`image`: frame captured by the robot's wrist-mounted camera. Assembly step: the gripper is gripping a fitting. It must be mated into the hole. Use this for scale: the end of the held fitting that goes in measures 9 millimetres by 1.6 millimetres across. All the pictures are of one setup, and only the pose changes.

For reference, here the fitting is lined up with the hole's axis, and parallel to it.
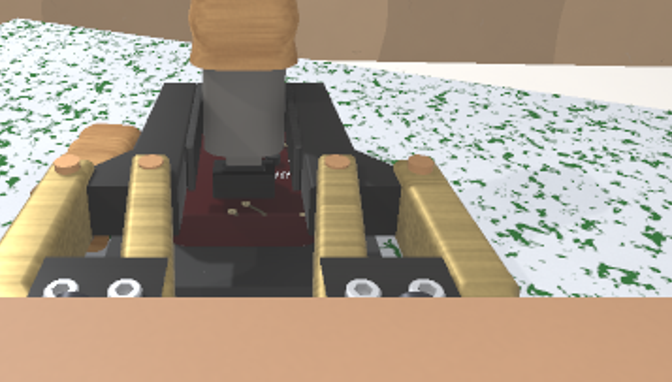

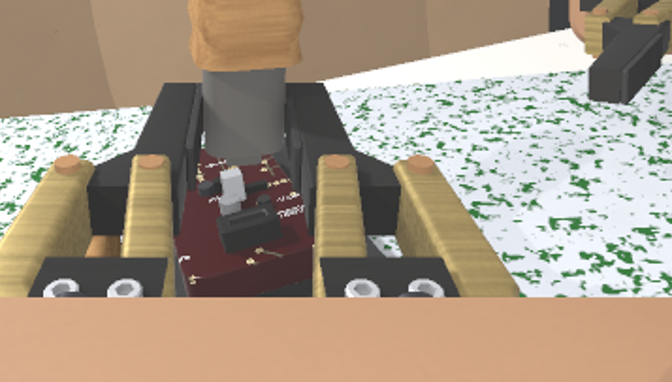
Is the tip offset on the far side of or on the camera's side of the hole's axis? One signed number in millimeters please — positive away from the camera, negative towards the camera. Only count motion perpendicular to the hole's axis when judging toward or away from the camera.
-2.4

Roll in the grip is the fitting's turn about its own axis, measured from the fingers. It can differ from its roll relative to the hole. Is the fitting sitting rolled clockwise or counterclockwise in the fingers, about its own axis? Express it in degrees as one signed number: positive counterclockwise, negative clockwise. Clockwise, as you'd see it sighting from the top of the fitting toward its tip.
11.8

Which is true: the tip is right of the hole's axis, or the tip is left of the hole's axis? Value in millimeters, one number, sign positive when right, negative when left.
1.3

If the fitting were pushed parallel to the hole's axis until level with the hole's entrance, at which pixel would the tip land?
[253, 220]

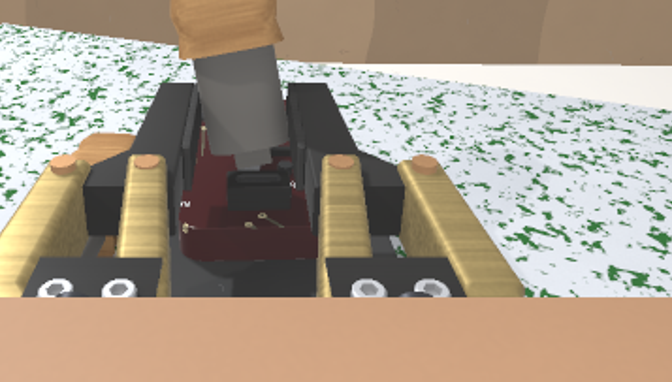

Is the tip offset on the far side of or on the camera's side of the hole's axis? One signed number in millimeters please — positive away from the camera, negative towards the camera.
1.1

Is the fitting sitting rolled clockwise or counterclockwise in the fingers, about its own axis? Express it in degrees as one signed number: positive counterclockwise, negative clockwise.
0.7

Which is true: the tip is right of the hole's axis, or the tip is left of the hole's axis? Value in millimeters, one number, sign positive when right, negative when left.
-1.1

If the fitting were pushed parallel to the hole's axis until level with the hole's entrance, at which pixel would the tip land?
[254, 175]

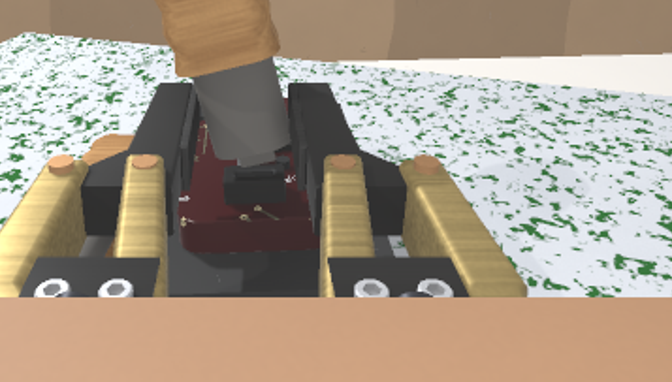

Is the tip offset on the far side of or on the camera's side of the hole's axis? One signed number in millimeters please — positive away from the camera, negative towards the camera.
-1.0

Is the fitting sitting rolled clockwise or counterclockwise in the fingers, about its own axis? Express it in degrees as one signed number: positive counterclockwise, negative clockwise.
-0.2

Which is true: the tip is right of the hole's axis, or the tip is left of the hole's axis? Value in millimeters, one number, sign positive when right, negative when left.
1.3

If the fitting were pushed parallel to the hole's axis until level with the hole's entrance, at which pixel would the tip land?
[259, 174]

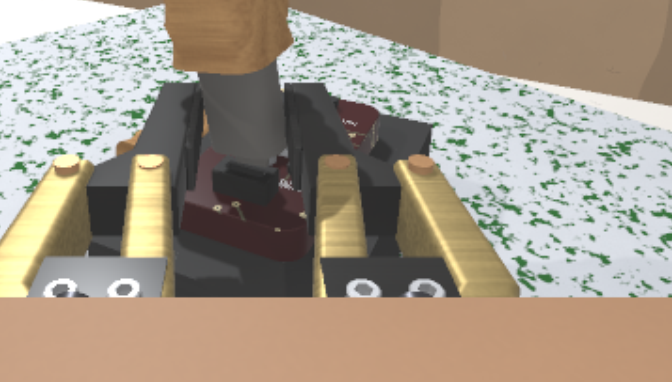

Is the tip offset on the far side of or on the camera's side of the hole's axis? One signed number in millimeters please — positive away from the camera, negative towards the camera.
-1.0

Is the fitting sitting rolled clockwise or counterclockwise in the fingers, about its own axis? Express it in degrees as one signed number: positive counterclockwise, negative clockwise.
-29.7

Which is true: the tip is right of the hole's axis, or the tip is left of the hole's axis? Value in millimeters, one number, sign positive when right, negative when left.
2.0

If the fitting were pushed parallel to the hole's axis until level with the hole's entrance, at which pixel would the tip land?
[253, 170]

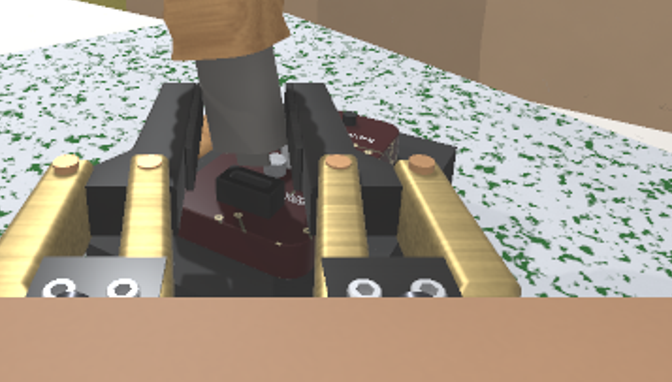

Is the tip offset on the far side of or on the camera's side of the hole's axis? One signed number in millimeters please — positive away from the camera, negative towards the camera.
2.3

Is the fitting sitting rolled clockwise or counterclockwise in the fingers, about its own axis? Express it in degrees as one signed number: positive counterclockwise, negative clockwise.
-30.9

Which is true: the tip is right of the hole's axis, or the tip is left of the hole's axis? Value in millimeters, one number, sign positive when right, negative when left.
1.0

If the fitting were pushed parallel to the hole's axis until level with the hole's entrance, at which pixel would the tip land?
[254, 174]
